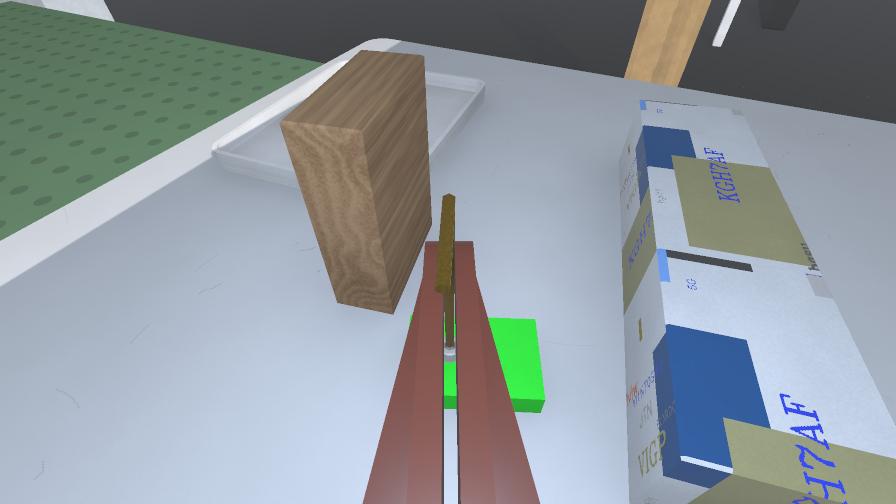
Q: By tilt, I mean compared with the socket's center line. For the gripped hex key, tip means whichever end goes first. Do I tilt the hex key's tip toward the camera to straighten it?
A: Yes.
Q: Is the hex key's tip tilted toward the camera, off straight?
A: No.
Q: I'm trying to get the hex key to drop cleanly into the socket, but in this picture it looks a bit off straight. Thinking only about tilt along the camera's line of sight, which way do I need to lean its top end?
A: Away from the camera
